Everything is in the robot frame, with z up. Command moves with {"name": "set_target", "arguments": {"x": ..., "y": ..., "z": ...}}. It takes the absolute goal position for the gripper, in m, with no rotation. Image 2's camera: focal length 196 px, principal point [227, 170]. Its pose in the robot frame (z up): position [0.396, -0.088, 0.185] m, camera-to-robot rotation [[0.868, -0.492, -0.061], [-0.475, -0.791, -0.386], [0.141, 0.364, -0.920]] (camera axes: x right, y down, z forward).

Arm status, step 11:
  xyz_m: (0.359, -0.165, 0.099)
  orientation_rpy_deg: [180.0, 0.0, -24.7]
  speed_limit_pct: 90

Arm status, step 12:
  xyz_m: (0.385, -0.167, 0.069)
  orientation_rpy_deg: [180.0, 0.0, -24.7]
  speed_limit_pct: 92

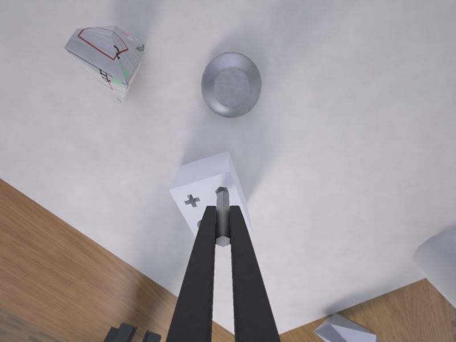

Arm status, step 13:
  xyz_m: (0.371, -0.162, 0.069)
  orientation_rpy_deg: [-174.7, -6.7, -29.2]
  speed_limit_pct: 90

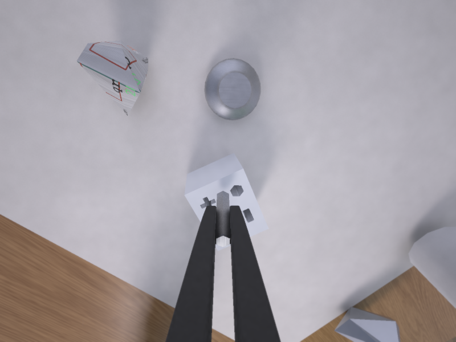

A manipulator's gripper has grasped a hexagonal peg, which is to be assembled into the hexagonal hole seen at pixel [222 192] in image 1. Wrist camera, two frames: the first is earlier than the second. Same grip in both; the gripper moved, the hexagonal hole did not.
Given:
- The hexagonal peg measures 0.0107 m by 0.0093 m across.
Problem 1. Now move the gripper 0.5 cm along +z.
{"name": "set_target", "arguments": {"x": 0.371, "y": -0.162, "z": 0.074}}
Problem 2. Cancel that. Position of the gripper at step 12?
(0.385, -0.167, 0.069)
